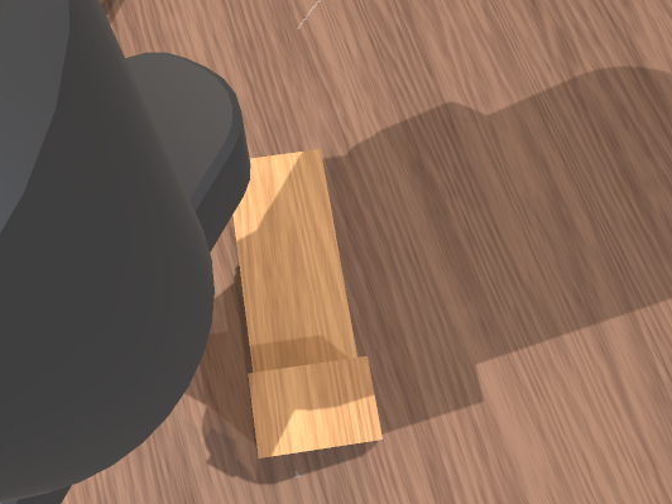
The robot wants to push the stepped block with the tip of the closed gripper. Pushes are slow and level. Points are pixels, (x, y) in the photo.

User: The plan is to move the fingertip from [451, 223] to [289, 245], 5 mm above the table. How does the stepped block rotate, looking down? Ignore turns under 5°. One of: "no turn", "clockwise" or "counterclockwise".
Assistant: counterclockwise
